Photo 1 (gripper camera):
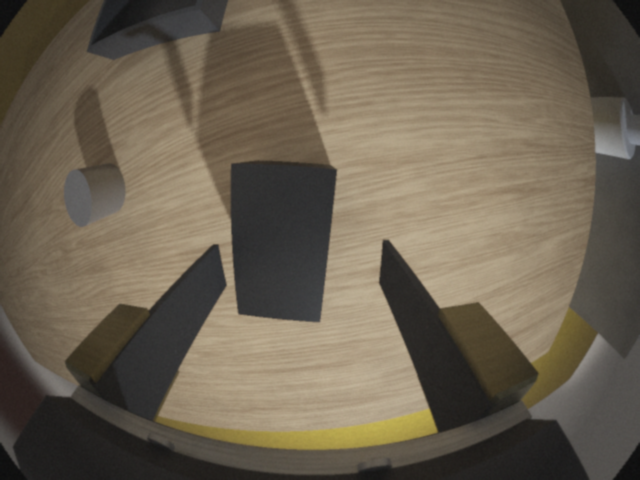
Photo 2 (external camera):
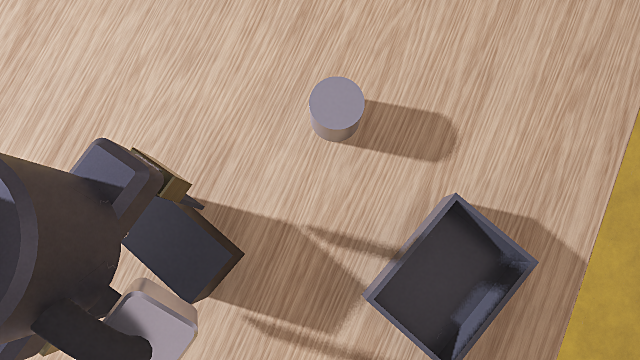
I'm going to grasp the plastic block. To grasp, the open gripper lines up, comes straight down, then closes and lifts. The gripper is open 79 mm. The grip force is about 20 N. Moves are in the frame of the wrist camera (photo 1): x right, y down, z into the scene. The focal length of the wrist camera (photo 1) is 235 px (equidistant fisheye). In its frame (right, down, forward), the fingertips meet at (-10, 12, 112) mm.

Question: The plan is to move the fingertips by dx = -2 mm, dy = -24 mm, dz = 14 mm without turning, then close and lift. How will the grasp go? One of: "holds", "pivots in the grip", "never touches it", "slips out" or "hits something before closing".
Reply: holds

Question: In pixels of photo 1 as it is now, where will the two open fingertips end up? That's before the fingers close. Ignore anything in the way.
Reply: (229, 219) and (371, 215)

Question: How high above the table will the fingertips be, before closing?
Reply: 22 mm

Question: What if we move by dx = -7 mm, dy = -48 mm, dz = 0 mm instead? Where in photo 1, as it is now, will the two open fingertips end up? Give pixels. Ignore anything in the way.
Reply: (213, 172) and (365, 164)

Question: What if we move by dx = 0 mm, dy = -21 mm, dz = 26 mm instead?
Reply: (239, 226) and (369, 223)

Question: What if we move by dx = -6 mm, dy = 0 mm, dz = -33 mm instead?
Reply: (176, 273) and (387, 271)

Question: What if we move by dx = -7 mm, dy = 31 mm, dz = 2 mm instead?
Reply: (216, 320) and (364, 320)

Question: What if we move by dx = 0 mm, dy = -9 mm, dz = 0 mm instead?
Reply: (222, 247) and (380, 243)

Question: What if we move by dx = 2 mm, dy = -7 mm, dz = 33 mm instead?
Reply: (246, 249) and (370, 246)

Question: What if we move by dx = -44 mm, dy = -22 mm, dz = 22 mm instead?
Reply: (177, 226) and (295, 221)
